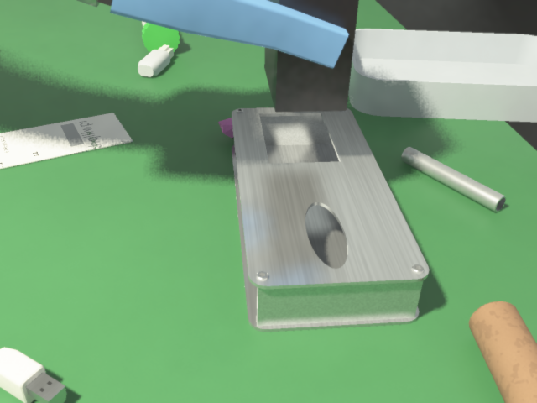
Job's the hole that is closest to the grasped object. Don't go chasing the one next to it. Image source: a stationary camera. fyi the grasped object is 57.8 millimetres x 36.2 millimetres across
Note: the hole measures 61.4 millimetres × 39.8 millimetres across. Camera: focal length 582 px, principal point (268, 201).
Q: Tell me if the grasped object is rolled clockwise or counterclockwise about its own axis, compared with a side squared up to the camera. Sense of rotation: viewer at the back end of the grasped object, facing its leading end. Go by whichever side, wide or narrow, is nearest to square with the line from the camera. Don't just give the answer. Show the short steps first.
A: Across its leading end, its midline runs from (270, 89) to (333, 88)
Square to the camera, that would run from (270, 87) to (334, 90)
So it's rolled about 10° counterclockwise
=> counterclockwise
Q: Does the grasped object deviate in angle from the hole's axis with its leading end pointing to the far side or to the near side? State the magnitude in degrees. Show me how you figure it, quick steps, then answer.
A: If it were straight, the grasped object would be seen about 67° from end-on
It's seen about 67° from end-on
Its back end leans 67 - 67 = 0°
=> 0°
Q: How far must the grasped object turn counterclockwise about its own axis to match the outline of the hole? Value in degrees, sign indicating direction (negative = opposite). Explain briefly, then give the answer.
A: Across its leading end, its midline runs from (270, 89) to (333, 88)
Matched to the hole, that would run from (270, 89) to (333, 88)
So it's rolled about 0°
=> 0
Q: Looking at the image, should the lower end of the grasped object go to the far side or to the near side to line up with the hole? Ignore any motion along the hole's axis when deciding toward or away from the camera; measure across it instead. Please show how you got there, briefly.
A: Leading end at (302, 88), hole at (297, 136)
Gap along the axis ≈ 35.0 mm
Pushed straight in, it lands at (298, 145)
Its miss has a component of 9.4 px to the near side
Scale that way ≈ 0.81 px/mm
Offset = 9.4 / 0.81 = 11.6 mm
=> far side
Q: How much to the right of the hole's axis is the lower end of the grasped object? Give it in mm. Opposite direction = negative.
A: 1.3
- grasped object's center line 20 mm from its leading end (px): (304, 53)
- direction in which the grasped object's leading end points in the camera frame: [-0.03, 0.83, 0.56]
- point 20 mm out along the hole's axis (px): (299, 105)
